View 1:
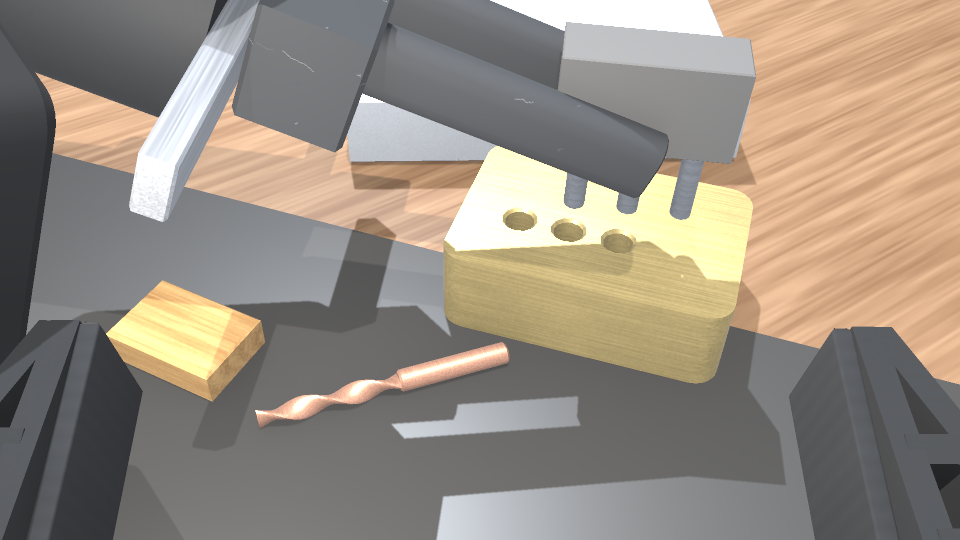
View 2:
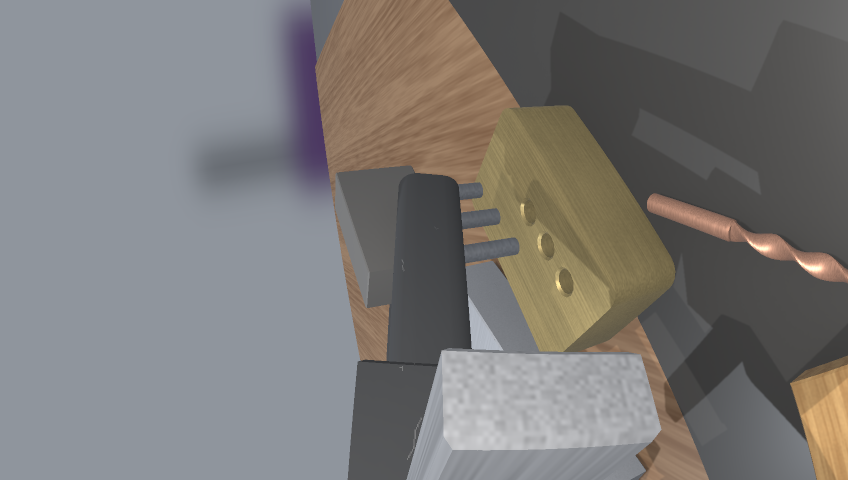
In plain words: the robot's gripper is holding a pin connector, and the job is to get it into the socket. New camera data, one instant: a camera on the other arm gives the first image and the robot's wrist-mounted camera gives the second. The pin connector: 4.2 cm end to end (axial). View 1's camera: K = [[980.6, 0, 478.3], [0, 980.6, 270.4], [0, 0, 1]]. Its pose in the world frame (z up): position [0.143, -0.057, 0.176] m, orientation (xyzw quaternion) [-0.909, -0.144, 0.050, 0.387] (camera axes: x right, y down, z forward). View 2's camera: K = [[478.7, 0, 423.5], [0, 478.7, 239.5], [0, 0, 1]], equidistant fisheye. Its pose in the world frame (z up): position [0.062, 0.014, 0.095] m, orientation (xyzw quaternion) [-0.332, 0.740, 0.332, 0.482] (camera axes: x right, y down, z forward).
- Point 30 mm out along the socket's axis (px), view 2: (448, 266)
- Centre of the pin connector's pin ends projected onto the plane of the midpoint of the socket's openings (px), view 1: (621, 240)
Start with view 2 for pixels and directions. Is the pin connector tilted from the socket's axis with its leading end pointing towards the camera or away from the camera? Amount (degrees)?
Away, 1°
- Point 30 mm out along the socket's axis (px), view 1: (580, 125)
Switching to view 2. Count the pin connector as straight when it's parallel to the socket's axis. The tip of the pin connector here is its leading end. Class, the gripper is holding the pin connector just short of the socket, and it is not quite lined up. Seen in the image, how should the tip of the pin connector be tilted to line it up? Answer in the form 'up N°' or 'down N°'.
up 2°
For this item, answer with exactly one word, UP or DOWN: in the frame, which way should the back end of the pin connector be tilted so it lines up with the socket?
DOWN
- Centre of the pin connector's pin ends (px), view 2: (496, 216)
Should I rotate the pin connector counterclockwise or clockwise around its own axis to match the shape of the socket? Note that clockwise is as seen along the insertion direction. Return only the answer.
Clockwise
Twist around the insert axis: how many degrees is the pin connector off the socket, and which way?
11°, counterclockwise
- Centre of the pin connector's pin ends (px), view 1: (626, 207)
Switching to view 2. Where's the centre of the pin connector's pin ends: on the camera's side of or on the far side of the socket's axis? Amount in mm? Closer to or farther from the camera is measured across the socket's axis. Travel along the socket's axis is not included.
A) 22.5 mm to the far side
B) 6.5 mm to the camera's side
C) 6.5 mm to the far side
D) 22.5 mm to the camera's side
C
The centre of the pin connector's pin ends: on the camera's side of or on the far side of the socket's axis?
Far side
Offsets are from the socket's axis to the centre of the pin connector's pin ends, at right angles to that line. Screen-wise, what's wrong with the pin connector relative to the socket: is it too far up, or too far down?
It's too far up on the screen.
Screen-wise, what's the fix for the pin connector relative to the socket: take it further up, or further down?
Take it further down on the screen.
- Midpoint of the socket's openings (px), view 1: (568, 229)
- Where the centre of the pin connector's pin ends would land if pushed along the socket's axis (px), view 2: (527, 211)
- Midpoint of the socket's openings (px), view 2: (545, 245)
